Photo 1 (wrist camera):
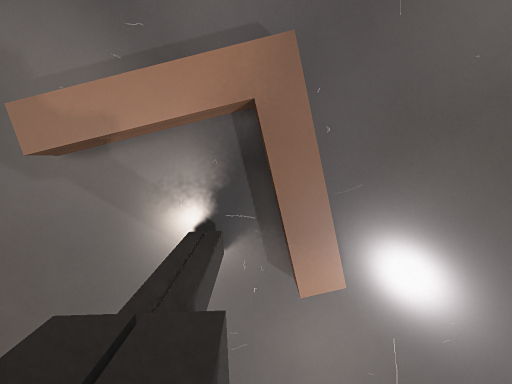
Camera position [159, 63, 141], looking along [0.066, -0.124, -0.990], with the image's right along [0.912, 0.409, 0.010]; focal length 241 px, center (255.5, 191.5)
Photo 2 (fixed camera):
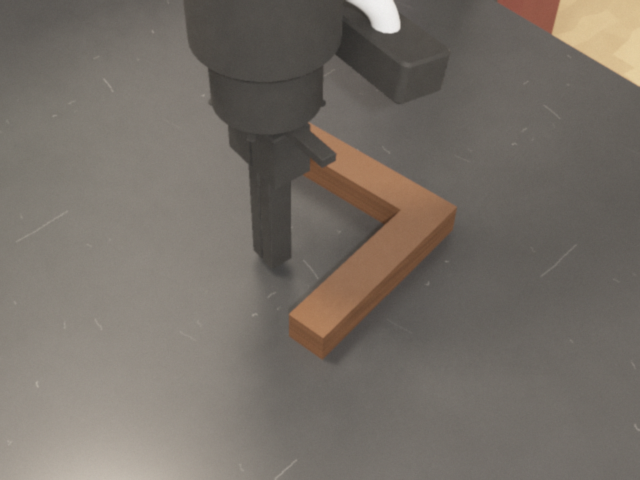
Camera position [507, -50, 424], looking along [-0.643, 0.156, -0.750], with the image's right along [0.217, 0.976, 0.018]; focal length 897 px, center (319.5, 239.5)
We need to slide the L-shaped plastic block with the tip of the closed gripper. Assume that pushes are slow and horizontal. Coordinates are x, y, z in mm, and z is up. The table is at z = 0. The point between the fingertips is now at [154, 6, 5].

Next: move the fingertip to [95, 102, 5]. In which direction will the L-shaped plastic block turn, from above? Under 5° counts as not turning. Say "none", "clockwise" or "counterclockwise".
clockwise

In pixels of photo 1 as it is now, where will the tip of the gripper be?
[171, 37]

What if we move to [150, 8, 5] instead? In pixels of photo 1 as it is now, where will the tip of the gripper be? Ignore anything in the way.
[200, 238]

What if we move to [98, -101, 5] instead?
[56, 359]

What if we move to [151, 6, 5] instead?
[200, 240]

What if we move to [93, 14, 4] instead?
[112, 189]
